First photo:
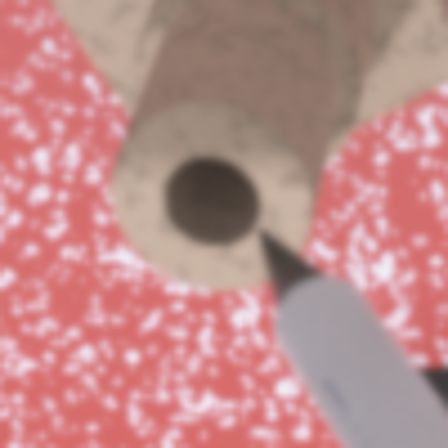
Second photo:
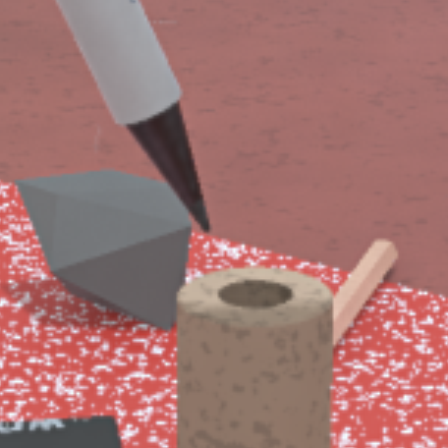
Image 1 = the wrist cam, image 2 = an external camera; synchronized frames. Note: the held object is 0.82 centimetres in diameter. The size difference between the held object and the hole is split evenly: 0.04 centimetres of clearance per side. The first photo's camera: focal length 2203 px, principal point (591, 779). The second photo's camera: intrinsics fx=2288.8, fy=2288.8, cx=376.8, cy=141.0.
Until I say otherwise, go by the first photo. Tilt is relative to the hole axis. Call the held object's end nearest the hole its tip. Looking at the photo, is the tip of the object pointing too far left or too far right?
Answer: It's pointing too far left.
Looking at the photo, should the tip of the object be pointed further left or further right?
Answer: It should be pointed further right.
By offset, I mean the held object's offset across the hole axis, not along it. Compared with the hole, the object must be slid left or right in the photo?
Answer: Left
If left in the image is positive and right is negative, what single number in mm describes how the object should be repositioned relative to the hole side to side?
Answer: +4.9 mm
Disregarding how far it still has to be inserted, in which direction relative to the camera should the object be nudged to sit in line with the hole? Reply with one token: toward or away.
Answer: away
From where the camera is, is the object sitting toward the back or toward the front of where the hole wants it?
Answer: front
